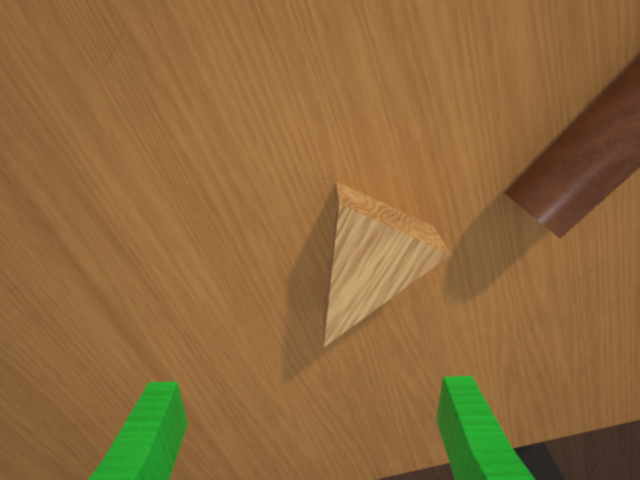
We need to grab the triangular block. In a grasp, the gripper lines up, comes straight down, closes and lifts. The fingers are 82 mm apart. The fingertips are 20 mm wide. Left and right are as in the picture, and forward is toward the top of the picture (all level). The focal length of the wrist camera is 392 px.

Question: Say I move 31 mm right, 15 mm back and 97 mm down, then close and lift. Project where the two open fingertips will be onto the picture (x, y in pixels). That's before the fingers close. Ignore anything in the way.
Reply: (295, 279) and (442, 276)

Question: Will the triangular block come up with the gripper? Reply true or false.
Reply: false

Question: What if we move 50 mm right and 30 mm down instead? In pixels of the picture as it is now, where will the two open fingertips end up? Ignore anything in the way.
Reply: (336, 340) and (547, 336)

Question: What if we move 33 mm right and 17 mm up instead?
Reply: (282, 453) and (573, 447)

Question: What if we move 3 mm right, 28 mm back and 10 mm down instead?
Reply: (211, 433) and (429, 429)
